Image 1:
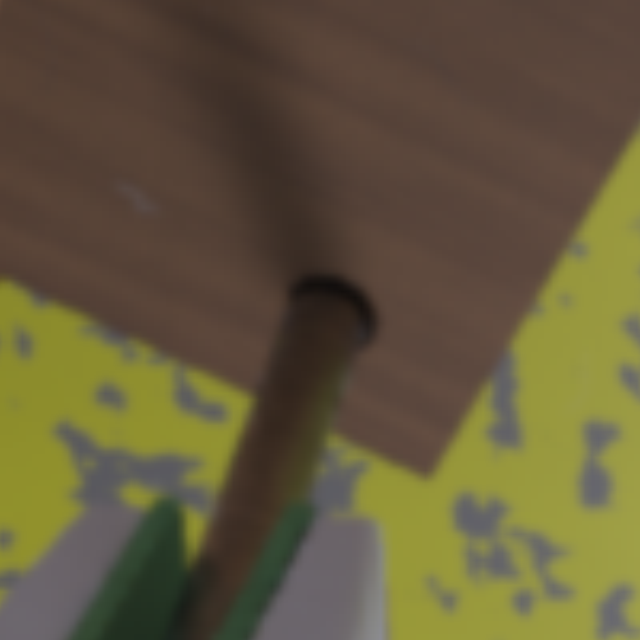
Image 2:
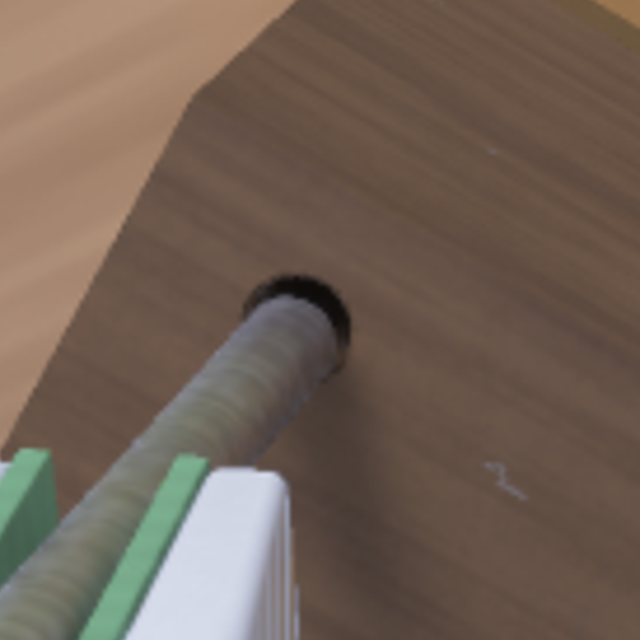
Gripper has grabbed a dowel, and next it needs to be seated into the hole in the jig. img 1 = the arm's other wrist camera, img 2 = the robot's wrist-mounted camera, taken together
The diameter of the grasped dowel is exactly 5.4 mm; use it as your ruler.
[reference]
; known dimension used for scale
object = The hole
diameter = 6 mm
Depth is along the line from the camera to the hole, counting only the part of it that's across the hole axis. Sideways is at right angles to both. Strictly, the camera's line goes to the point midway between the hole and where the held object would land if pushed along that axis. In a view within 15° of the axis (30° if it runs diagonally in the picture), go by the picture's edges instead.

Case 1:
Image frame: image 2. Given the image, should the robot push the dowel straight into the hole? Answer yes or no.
Yes. It's lined up and straight, so slide it straight in.
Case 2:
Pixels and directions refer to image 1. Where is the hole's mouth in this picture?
(329, 315)
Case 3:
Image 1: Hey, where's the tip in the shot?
(323, 327)
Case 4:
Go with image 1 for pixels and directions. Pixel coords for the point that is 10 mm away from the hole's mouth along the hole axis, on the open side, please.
(297, 398)
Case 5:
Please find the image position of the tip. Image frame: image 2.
(290, 342)
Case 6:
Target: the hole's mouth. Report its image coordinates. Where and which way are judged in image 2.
(298, 328)
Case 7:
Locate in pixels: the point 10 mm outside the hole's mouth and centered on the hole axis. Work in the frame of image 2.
(253, 385)
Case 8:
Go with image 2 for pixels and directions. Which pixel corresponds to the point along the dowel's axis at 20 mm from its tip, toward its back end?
(186, 464)
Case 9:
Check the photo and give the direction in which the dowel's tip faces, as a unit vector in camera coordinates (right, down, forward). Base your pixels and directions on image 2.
[0.10, -0.34, 0.93]
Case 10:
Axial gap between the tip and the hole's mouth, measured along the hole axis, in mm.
1.8 mm
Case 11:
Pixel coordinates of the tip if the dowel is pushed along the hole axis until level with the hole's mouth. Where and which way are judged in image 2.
(298, 332)
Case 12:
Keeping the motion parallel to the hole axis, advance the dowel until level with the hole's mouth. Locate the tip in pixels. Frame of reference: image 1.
(328, 312)
